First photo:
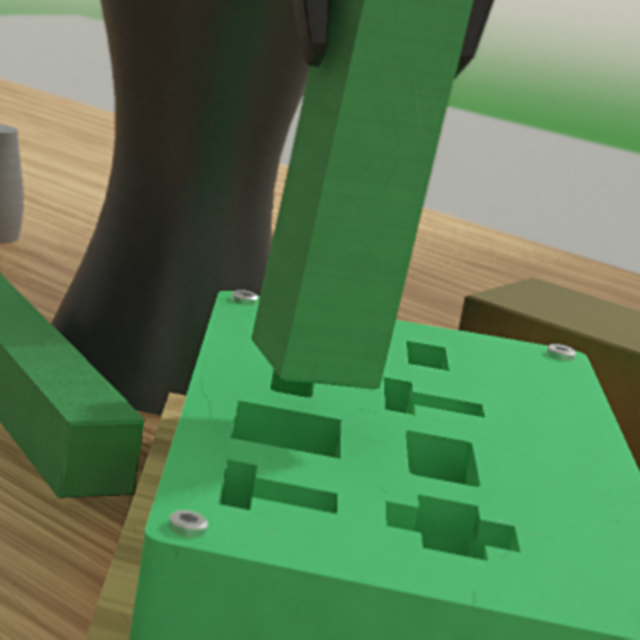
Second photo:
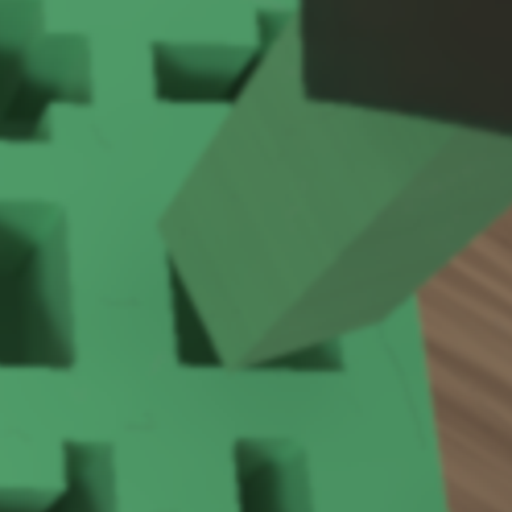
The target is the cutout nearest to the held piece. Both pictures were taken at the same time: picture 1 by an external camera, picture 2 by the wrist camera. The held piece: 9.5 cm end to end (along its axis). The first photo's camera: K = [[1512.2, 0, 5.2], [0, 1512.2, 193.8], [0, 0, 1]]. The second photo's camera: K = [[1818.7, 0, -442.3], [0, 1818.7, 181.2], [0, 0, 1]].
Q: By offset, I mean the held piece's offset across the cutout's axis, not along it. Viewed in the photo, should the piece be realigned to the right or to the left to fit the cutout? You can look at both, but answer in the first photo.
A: Left
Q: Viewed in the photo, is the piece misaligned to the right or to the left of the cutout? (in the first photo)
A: Right
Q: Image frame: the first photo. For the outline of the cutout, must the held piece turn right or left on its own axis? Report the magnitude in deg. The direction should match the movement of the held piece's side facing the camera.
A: 20° left
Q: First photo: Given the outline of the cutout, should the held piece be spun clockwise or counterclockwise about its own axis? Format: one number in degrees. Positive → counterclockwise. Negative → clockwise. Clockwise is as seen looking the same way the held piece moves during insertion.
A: -20
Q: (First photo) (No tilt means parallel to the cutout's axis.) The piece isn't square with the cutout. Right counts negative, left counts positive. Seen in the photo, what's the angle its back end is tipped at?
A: -3°
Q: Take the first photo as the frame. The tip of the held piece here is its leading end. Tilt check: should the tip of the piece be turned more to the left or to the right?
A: right
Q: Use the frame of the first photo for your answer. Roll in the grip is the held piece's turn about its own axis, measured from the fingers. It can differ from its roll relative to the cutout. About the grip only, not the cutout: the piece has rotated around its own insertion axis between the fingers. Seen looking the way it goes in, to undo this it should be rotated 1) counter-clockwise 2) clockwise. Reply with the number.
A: 2
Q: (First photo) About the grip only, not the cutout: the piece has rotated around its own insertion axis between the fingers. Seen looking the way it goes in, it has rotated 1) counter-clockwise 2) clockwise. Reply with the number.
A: 1
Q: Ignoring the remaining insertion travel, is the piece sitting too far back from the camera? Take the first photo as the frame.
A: Yes.
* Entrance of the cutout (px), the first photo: (287, 428)
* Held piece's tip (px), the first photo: (312, 366)
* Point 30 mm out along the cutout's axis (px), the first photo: (317, 253)
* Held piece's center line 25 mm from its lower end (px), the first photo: (346, 220)
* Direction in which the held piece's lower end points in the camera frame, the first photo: [-0.16, 0.96, 0.25]
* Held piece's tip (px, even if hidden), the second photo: (265, 274)
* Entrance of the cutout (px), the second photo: (252, 291)
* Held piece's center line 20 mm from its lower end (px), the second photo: (330, 200)
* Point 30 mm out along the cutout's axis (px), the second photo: (362, 181)
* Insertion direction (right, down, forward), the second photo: [0.02, 0.39, 0.92]
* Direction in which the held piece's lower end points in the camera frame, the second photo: [0.06, 0.39, 0.92]
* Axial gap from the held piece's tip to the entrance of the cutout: 10.6 mm
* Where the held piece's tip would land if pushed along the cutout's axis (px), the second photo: (231, 308)
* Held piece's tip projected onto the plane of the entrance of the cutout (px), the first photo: (302, 426)
